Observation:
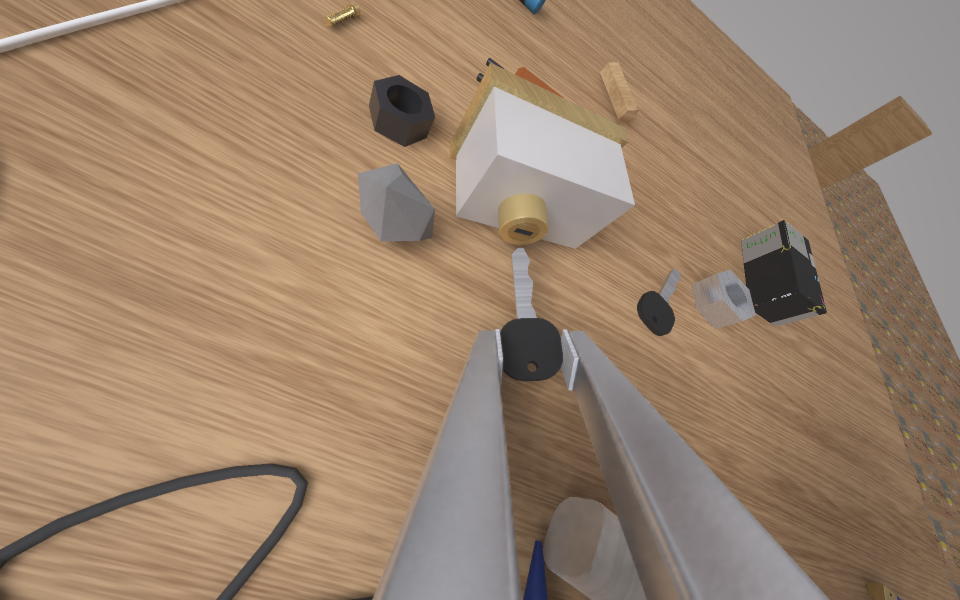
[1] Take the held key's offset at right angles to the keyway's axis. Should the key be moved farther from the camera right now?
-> No
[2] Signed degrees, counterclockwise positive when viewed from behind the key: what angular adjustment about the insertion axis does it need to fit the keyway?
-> -24
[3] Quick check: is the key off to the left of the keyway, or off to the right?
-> It's off to the left.
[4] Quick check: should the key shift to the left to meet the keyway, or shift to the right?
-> It should shift to the right.
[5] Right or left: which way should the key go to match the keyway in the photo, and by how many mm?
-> Right, 2 mm
